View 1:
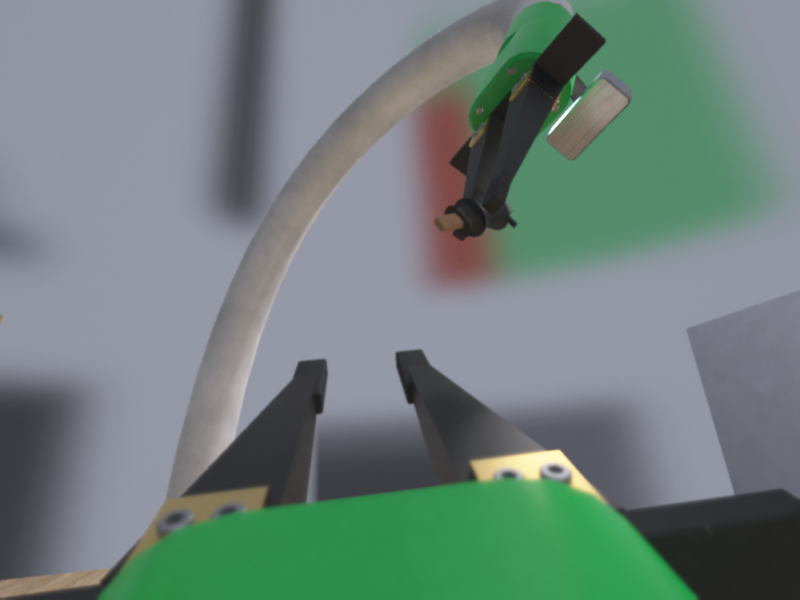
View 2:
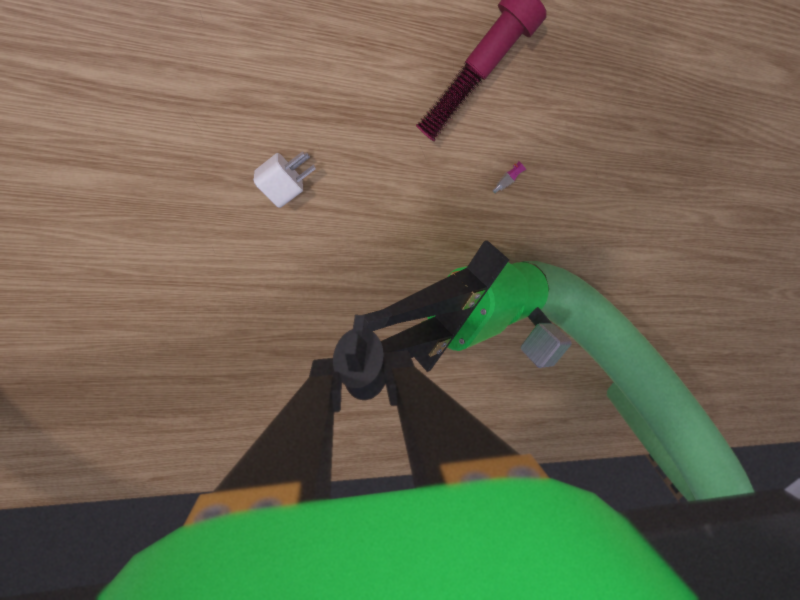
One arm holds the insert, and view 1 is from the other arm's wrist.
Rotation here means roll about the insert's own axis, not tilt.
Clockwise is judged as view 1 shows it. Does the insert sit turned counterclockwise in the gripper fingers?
yes

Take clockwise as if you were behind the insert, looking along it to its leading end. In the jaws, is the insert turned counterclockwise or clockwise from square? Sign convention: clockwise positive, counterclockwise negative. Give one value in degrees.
12

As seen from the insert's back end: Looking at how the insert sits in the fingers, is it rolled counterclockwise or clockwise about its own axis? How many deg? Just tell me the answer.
clockwise, 12 deg
